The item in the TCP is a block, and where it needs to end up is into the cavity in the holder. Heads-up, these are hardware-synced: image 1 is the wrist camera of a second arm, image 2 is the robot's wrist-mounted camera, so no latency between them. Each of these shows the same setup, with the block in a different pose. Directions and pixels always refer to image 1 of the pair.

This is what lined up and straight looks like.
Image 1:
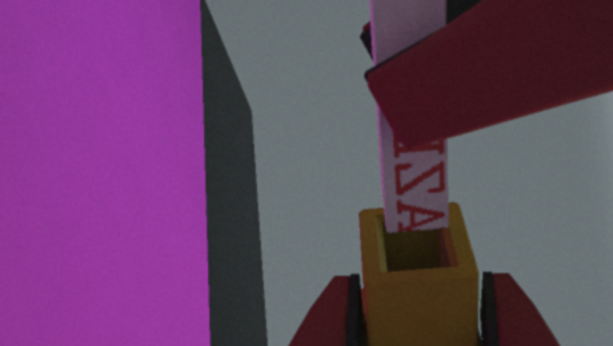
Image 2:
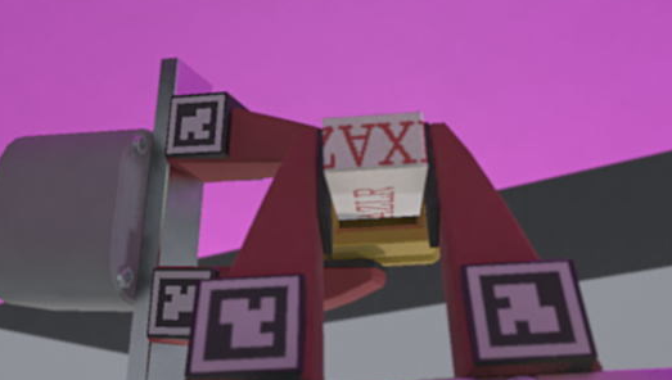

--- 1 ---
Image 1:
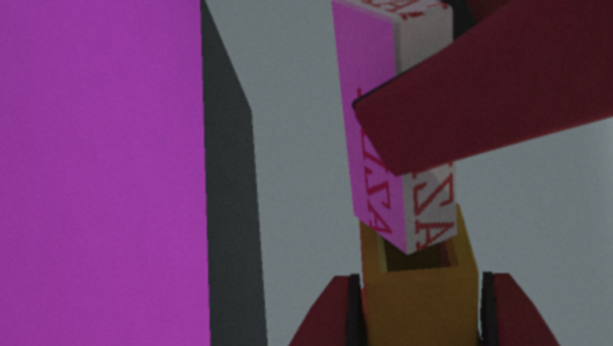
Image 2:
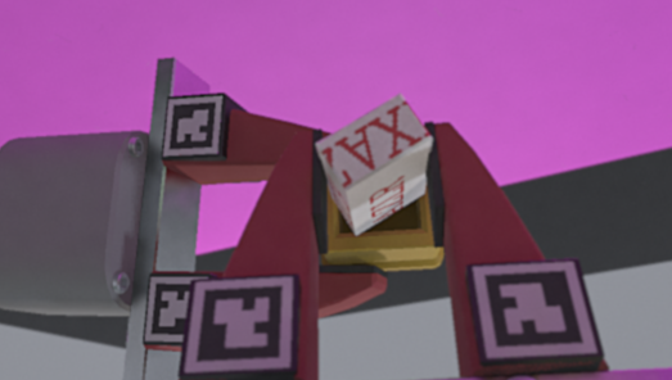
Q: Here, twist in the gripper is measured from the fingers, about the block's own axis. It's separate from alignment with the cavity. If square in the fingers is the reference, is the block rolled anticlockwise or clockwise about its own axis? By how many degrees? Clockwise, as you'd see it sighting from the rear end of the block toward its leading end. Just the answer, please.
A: anticlockwise, 29°

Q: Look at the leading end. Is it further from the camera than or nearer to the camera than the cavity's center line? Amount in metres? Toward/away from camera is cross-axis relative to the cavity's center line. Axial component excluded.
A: nearer, 0.0002 m

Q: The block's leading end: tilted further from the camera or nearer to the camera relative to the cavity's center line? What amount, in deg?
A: 0°

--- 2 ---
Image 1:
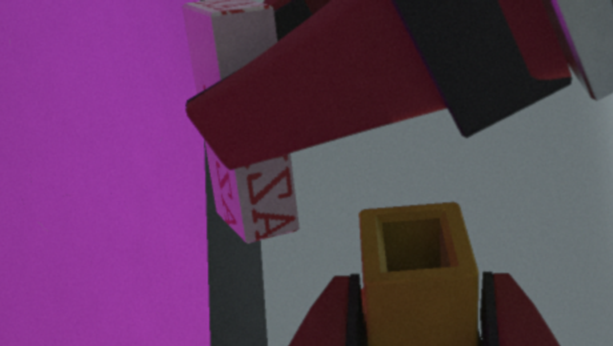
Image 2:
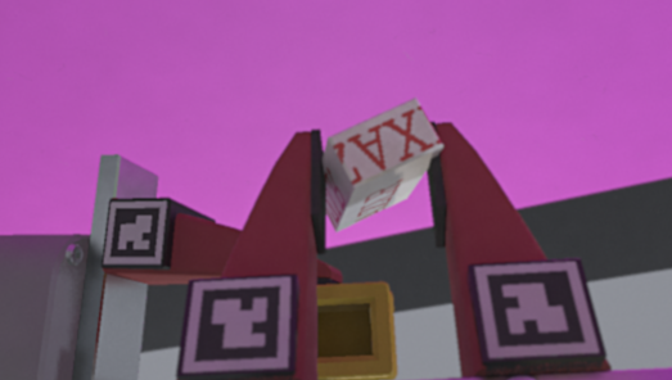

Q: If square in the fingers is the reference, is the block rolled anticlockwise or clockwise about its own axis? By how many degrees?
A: anticlockwise, 24°

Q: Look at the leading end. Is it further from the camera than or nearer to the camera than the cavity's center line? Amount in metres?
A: further, 0.0100 m

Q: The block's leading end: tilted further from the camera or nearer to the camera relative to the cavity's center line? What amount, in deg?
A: nearer, 7°

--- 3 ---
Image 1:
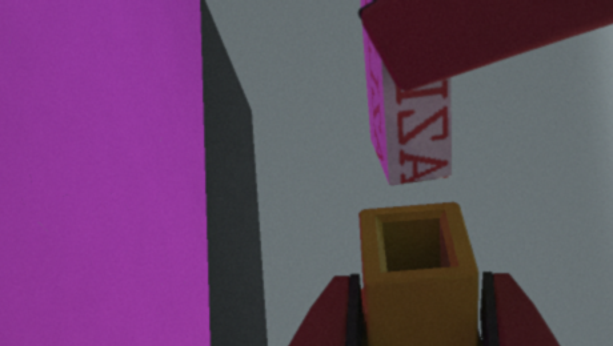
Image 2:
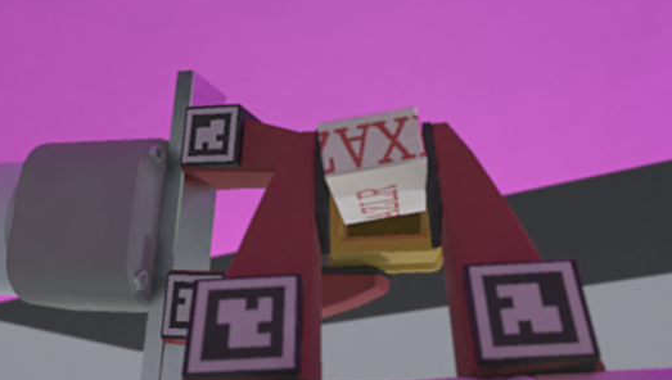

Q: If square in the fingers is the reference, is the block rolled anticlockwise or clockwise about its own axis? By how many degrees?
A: anticlockwise, 6°

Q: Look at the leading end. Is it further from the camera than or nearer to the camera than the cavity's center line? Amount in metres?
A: 0.0000 m

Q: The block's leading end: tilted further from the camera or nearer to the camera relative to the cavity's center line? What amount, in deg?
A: further, 1°
